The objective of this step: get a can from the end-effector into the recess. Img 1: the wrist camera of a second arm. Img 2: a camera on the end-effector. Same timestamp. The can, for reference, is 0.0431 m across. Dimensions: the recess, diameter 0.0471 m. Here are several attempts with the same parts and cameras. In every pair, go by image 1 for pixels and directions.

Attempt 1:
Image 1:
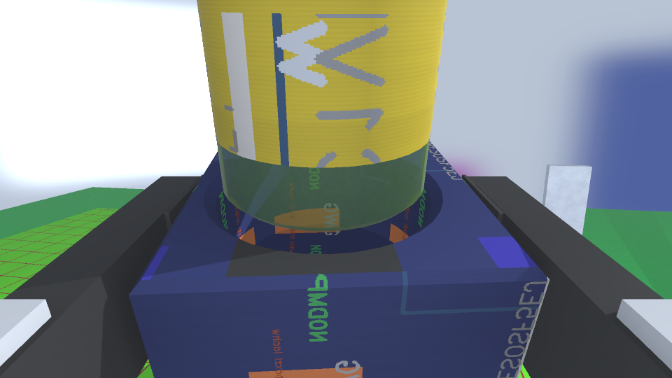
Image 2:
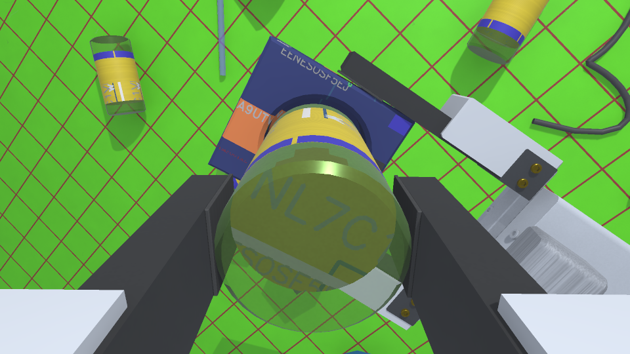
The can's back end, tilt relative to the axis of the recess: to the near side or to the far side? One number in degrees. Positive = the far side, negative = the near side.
0
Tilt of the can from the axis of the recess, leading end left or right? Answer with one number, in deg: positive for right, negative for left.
0
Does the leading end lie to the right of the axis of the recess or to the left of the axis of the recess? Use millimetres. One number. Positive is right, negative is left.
0
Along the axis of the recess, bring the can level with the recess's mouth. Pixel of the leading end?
(323, 184)

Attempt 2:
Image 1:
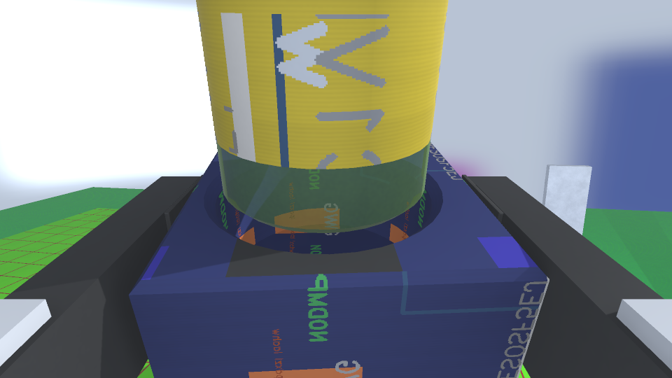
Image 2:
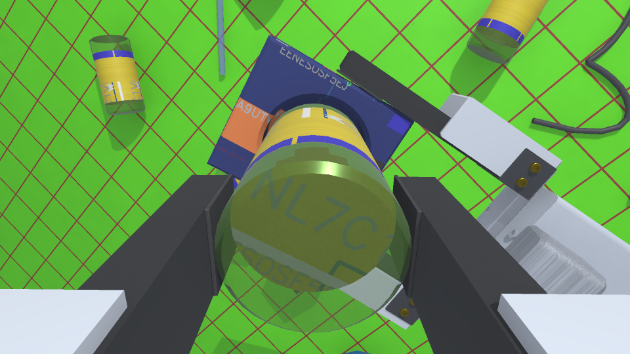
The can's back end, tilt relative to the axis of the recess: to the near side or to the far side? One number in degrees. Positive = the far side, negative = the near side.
0
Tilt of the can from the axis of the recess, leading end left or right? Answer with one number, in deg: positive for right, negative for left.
0
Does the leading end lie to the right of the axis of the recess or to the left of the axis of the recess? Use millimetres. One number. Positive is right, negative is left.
0
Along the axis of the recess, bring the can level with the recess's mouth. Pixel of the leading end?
(324, 185)

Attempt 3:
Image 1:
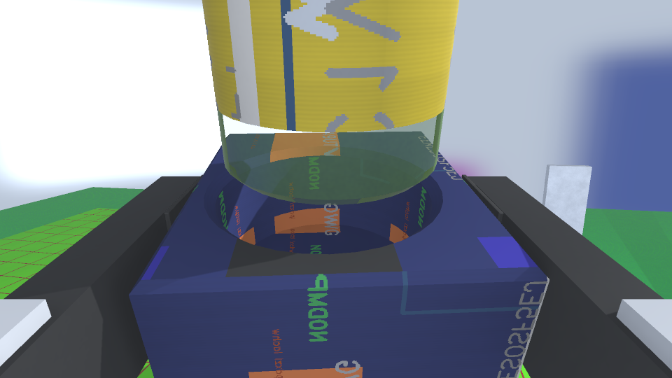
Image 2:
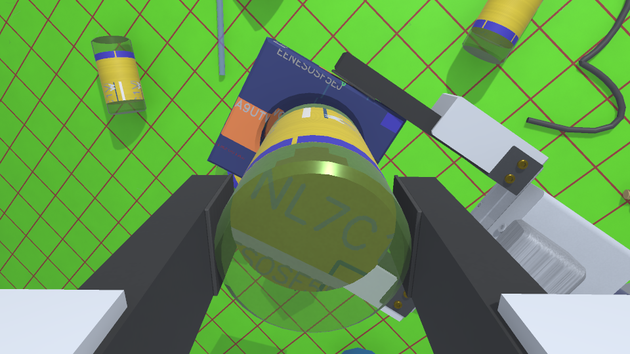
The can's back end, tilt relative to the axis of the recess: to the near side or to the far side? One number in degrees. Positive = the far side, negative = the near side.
0
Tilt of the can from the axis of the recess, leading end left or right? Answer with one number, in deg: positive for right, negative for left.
0
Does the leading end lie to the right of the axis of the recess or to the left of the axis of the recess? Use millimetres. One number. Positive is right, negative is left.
1
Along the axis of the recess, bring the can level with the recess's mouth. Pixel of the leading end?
(330, 188)

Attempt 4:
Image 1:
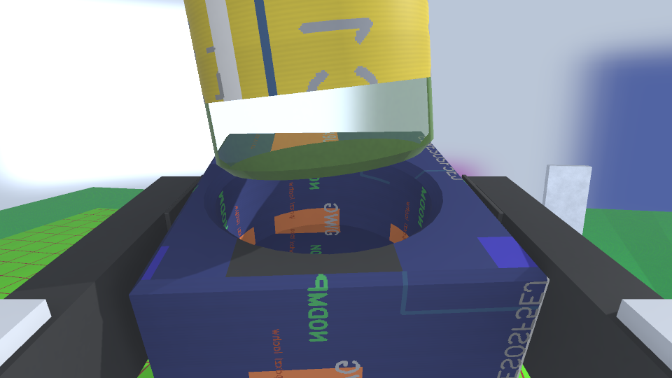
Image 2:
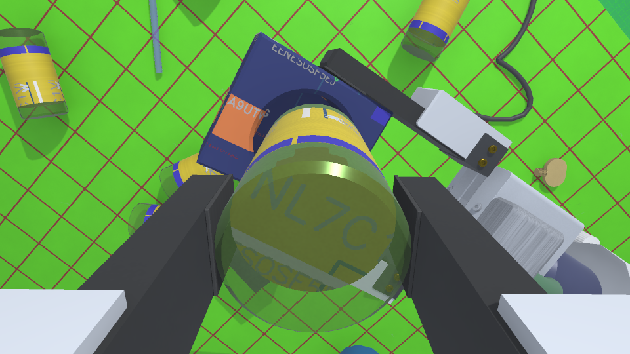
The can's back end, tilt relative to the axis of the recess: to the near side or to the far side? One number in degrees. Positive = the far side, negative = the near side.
11
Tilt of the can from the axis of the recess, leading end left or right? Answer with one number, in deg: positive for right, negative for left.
6
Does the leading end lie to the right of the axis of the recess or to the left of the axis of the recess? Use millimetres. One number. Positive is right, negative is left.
0
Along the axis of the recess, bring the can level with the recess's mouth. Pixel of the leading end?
(326, 191)

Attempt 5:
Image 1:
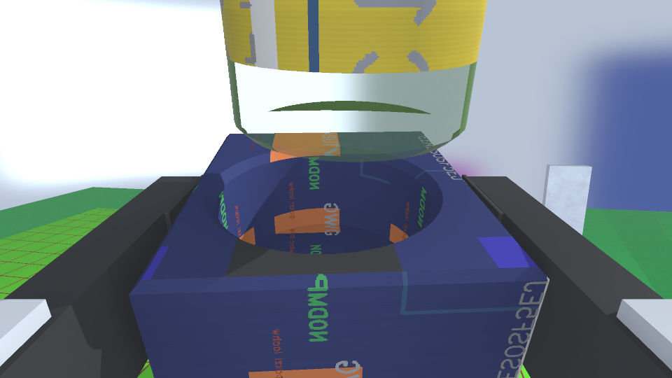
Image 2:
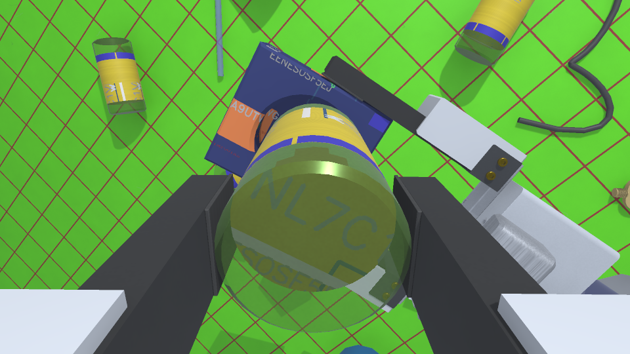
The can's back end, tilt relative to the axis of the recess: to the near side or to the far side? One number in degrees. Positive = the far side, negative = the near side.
0
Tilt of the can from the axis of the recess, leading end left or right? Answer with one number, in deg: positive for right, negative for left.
0
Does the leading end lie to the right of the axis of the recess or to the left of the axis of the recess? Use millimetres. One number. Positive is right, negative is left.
5
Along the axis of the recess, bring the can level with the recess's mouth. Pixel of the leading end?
(347, 193)
